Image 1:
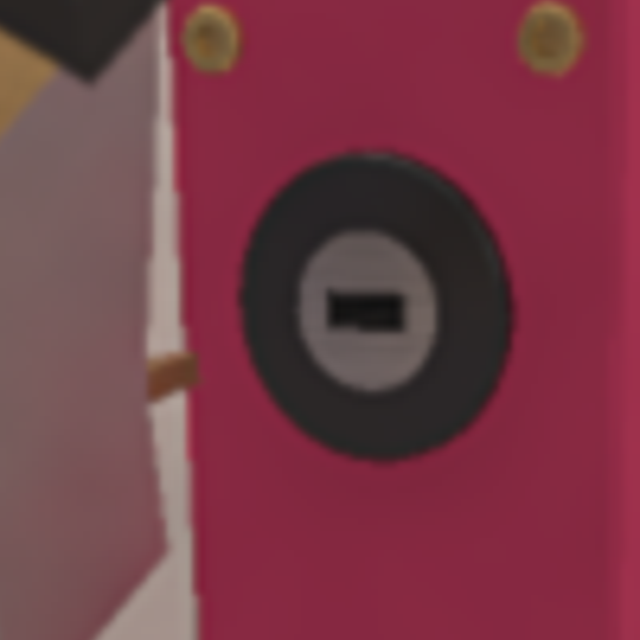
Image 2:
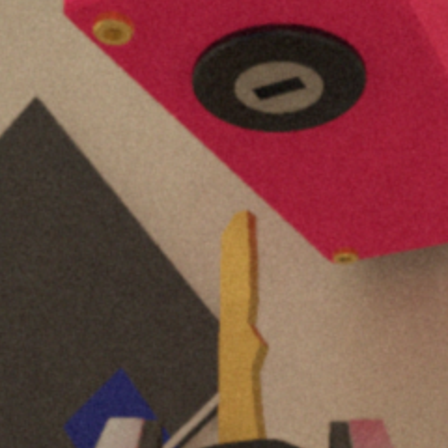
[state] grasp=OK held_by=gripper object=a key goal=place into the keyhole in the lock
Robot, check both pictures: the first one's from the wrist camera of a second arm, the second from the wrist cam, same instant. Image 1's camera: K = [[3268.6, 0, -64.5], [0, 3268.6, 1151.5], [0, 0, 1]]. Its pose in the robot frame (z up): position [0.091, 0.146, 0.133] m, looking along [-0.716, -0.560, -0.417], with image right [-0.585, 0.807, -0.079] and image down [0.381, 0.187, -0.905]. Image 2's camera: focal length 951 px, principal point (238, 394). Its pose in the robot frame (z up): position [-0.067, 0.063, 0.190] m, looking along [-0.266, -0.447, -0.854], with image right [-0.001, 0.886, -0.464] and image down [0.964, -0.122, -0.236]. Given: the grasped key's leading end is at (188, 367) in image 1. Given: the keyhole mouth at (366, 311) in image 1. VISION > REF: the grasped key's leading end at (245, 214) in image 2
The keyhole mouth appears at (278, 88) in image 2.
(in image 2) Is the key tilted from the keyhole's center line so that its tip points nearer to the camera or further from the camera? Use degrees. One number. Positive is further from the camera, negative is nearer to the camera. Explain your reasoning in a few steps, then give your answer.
If it were straight, the key would be seen about 64° from end-on
It's seen about 64° from end-on
Its tail end leans 64 - 64 = 0°
So: 0
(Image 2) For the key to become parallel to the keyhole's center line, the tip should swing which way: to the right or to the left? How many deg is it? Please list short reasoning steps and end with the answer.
Tip at (245, 214)
30 mm back along its center line: (244, 419)
If it were straight, that would be at (244, 419)
The difference has a component of 0.0 px to the left
At about 7.46 px/mm, that's 0.0 / 7.46 = 0.0 mm
Its tail end leans asin(0.0 / 30) = 0° that way
So: 0 deg
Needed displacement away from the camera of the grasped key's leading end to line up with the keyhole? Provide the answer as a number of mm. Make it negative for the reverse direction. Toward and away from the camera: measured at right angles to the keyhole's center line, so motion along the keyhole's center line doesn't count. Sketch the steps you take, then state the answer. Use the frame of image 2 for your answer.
Image 2: tip at (245, 214), keyhole at (278, 88)
Image 1: tip at (188, 367), keyhole at (366, 311)
Let g be the gap along the axis, d the offset away from image 2's camera, and s the offset to the right in image 2
s ≈ -4.7 mm
In image 2 it looks 17.0 mm out along the axis: 0.84 g + 0.55 d + 0.01 s = 17.0
In image 1 it looks -1.0 mm across the axis (down is positive): 0.68 d + 0.73 s = -1.0
Solving: g = 18.0 mm, d = 3.6 mm
So: -3.6
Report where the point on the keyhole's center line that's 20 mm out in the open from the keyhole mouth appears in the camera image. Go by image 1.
(237, 362)
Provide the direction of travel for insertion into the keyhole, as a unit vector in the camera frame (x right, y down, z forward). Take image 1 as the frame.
[0.59, -0.38, 0.71]
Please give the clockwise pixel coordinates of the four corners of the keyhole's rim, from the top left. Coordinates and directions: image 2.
(250, 89), (297, 75), (307, 87), (260, 100)
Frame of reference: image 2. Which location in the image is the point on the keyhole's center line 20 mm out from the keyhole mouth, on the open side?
(279, 215)
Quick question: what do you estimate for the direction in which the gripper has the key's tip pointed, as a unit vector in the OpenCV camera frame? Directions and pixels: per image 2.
[0.01, -0.96, 0.26]
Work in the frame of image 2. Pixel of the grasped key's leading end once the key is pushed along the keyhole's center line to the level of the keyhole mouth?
(246, 102)
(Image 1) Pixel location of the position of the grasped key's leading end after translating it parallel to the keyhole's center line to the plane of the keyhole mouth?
(305, 322)
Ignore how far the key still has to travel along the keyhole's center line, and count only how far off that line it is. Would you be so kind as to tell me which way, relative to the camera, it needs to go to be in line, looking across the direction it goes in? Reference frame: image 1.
Toward the camera
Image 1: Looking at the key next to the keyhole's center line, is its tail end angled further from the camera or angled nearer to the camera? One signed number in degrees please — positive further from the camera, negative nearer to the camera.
0
